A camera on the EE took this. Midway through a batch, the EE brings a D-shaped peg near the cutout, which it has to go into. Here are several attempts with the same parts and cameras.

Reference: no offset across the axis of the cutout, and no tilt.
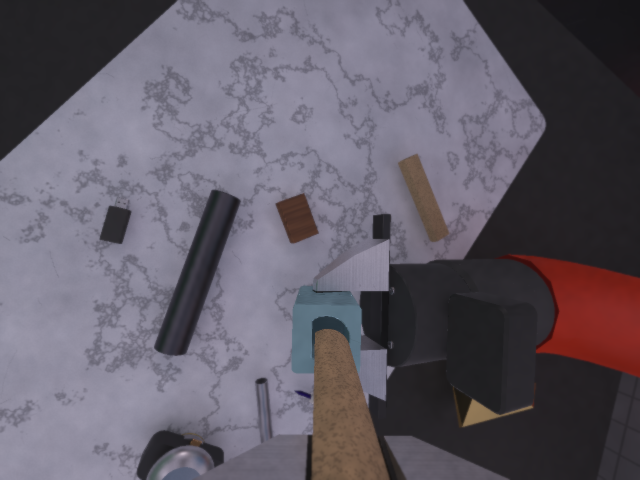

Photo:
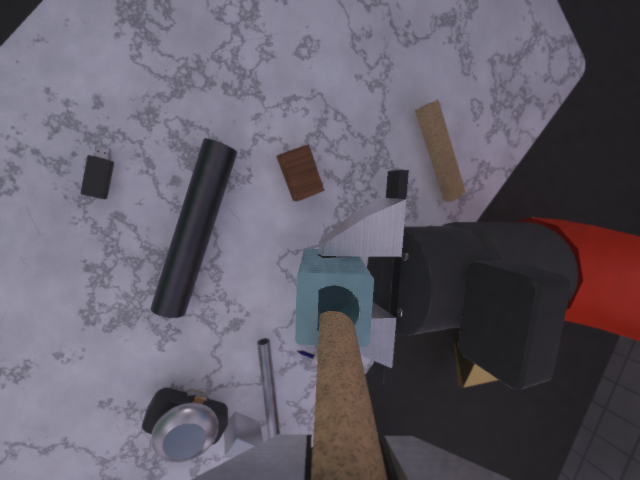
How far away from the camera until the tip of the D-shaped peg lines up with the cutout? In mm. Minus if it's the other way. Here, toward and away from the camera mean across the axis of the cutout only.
-8.3
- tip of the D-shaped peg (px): (332, 332)
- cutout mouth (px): (333, 310)
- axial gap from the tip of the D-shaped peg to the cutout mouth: 3.9 mm

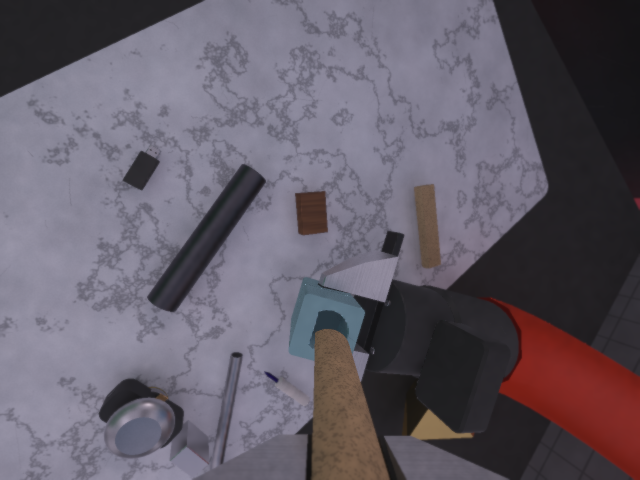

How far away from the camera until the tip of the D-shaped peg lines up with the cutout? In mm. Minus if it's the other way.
1.3

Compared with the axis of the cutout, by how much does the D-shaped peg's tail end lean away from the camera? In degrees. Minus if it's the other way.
-2
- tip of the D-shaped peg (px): (327, 351)
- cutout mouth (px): (326, 331)
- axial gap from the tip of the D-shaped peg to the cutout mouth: 26.7 mm
